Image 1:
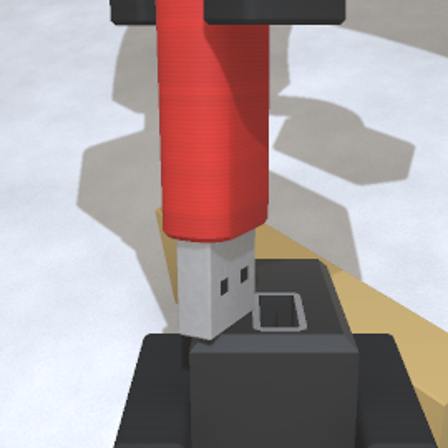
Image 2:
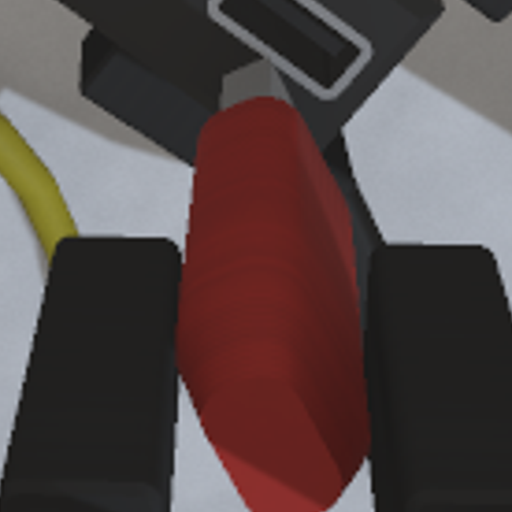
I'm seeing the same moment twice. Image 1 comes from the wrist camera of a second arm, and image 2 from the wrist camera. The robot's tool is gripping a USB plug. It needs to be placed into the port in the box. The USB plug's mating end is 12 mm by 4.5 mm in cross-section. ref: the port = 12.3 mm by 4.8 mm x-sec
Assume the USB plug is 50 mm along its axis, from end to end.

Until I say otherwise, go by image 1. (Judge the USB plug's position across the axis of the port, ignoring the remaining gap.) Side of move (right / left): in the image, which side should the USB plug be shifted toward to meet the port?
Right
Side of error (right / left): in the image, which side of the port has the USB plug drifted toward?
Left
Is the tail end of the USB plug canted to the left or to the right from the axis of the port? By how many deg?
0.0 deg
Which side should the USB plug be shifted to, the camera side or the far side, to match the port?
The far side, 4 mm.
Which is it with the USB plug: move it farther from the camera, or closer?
Move it farther from the camera, 4 mm.
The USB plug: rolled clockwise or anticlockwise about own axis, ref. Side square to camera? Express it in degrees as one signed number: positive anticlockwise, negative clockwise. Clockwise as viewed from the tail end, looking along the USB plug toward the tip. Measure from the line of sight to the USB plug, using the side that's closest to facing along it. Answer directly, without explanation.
-28.5
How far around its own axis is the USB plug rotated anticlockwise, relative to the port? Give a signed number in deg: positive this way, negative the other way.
-26.3
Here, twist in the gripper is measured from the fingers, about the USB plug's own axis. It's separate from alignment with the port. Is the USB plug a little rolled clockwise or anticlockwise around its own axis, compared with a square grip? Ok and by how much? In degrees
Anticlockwise, 27.5 deg
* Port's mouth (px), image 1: [277, 310]
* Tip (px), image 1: [218, 321]
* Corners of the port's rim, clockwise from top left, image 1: [258, 295], [293, 295], [299, 328], [260, 328]
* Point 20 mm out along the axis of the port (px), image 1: [279, 157]
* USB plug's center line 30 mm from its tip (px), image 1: [215, 73]
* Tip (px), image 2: [275, 123]
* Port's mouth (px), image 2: [289, 29]
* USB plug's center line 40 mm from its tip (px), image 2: [273, 364]
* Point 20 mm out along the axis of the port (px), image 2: [291, 119]
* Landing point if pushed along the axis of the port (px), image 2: [275, 122]
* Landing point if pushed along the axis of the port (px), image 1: [218, 322]
